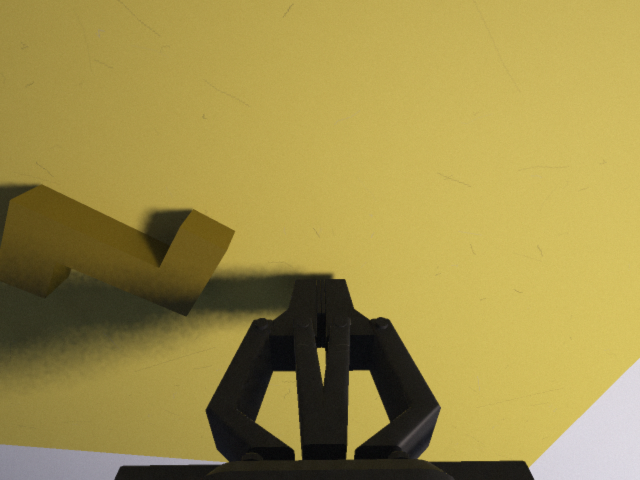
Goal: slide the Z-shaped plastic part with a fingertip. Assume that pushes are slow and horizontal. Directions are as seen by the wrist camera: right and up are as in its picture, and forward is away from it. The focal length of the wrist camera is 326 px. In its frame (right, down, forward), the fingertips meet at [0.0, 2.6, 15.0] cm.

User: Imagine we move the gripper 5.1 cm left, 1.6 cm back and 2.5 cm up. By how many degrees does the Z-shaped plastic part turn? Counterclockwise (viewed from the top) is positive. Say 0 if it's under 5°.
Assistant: 17

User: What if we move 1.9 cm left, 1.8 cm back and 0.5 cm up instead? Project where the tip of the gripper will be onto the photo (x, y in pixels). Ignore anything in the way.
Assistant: [273, 290]
